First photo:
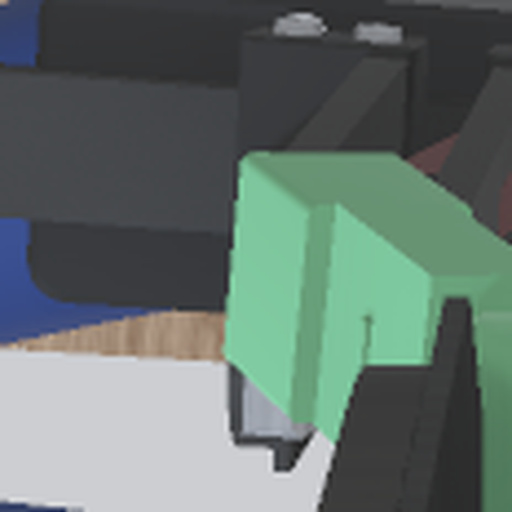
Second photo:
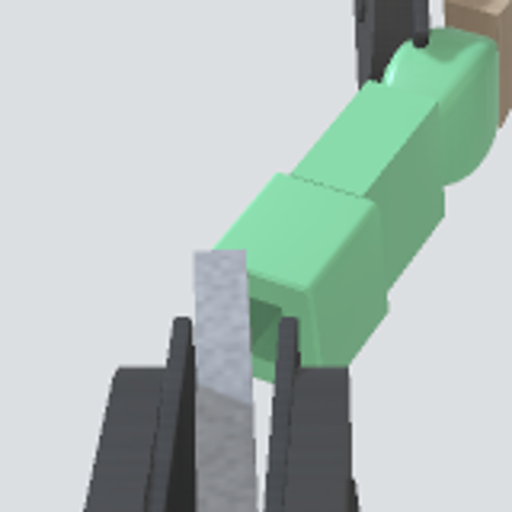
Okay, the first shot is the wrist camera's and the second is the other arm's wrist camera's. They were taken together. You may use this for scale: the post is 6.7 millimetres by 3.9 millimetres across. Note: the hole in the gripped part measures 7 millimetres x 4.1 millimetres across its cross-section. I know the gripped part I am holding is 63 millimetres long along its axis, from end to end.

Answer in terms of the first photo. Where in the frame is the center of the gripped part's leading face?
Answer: [310, 255]
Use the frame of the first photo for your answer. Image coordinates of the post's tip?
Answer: [273, 384]
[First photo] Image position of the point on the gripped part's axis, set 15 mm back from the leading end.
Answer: [406, 333]
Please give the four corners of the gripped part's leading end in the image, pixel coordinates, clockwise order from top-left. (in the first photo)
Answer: [239, 151], [399, 151], [377, 354], [220, 359]
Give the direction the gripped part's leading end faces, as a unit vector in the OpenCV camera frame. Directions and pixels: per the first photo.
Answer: [-0.53, -0.29, 0.80]
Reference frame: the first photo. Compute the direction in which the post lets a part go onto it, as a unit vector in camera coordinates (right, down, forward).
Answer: [-0.01, -0.12, 0.99]
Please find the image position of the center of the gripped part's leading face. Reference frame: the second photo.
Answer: [264, 331]
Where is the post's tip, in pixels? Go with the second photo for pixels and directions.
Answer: [222, 281]
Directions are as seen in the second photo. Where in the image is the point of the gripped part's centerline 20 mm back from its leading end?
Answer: [380, 183]
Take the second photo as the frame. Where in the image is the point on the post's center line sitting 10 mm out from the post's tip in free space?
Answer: [220, 209]
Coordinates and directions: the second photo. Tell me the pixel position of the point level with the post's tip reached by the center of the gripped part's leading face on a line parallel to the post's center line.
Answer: [266, 374]
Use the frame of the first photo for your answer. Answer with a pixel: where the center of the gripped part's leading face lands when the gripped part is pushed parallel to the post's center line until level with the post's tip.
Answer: [329, 244]
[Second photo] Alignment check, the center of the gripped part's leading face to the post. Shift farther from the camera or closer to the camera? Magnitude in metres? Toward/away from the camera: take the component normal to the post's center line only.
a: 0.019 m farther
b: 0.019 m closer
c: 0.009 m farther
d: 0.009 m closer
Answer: d
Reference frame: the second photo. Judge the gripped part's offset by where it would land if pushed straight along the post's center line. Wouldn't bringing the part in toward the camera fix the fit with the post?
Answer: Yes
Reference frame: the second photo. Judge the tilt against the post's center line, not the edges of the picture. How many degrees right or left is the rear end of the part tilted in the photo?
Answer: 32.2° right.
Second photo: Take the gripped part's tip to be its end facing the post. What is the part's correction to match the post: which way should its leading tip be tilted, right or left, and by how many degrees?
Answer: Right, 32.2 degrees
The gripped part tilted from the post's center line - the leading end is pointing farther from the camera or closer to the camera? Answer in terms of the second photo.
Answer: Farther
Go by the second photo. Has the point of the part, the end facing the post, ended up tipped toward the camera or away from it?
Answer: Away from it
